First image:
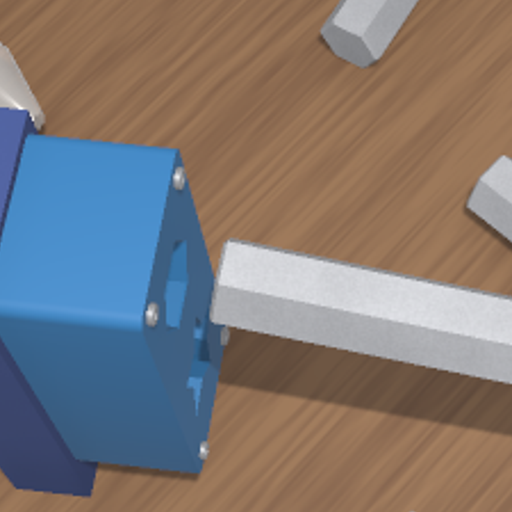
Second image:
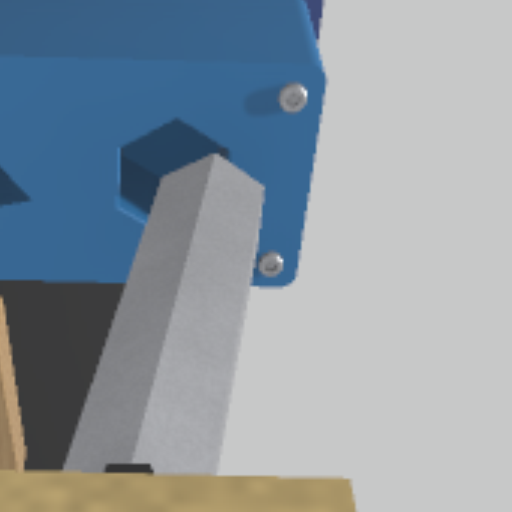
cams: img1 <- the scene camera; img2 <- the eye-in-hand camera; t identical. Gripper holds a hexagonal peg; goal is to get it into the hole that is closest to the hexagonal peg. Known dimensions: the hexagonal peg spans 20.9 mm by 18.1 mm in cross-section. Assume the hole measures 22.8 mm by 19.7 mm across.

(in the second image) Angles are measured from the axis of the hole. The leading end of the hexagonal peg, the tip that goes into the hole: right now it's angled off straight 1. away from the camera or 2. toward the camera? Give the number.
1
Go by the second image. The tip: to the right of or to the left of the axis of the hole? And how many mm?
6.8 mm right
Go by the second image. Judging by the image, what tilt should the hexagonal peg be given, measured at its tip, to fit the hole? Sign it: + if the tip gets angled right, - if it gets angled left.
-9°
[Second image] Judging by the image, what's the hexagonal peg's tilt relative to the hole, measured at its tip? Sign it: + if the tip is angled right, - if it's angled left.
9°
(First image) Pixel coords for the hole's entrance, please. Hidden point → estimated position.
(176, 286)
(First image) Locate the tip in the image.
(217, 278)
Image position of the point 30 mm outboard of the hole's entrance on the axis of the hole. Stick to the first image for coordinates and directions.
(308, 300)
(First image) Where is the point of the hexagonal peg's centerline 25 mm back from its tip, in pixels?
(328, 301)
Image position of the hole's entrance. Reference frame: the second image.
(172, 180)
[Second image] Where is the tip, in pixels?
(211, 207)
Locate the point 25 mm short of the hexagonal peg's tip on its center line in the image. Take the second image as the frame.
(193, 277)
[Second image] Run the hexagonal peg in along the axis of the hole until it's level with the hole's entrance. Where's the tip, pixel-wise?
(209, 180)
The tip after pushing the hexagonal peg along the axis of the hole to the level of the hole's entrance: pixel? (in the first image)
(172, 273)
